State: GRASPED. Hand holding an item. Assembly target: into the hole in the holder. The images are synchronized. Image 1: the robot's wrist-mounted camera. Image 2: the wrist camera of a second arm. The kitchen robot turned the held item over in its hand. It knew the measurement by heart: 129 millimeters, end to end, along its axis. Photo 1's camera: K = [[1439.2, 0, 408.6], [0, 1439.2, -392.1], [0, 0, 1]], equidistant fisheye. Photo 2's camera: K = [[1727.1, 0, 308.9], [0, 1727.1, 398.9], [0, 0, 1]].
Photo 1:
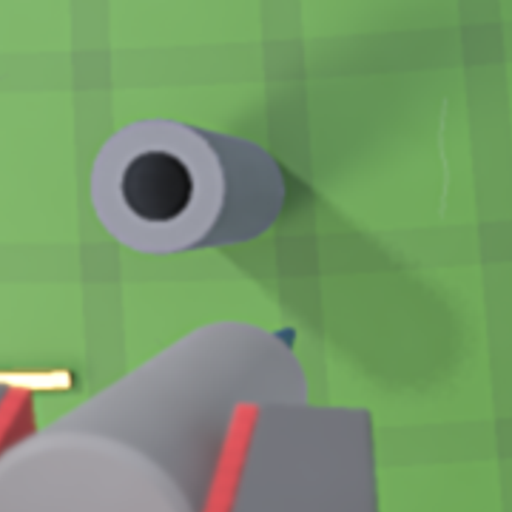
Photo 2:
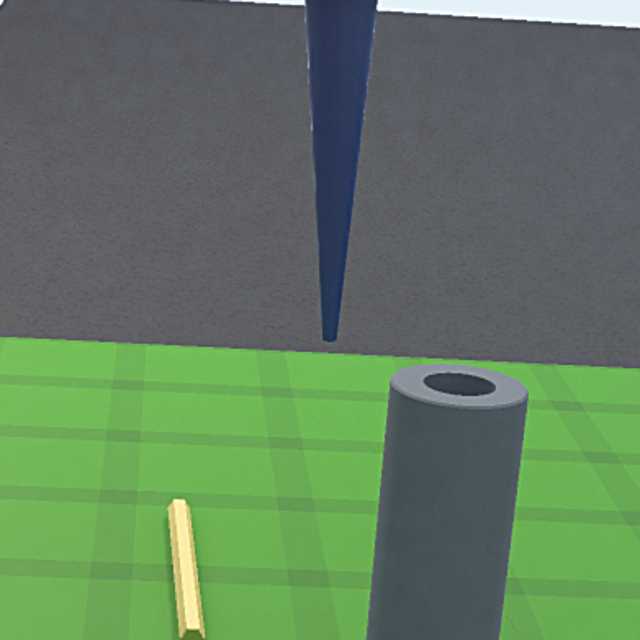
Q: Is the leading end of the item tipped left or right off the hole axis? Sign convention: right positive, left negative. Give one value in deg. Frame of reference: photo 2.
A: 3

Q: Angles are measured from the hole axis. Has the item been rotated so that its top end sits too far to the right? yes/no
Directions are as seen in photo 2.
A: no

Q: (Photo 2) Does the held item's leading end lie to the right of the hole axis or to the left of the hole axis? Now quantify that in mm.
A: Left, 22.2 mm

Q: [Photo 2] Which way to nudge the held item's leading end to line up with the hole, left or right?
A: Right

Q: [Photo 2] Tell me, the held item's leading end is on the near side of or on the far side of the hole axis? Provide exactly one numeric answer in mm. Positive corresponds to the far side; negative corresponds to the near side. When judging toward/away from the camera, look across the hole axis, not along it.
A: -27.1
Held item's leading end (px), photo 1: [289, 333]
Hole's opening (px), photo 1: [157, 186]
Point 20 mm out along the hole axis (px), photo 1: [129, 184]
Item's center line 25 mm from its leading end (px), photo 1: [267, 356]
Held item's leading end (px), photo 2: [329, 339]
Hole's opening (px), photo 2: [459, 384]
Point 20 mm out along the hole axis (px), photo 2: [471, 273]
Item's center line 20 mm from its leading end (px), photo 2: [333, 216]
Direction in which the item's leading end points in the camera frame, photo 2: [-0.03, 0.94, 0.33]
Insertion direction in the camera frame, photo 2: [-0.07, 0.95, 0.32]
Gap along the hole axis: 13.8 mm
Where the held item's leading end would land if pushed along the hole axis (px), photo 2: [322, 422]
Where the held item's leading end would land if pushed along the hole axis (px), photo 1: [300, 326]

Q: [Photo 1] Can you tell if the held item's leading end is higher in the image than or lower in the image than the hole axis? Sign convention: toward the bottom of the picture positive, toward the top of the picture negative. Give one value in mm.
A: 24.0

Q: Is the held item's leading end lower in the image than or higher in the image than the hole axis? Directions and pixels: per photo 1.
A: Lower
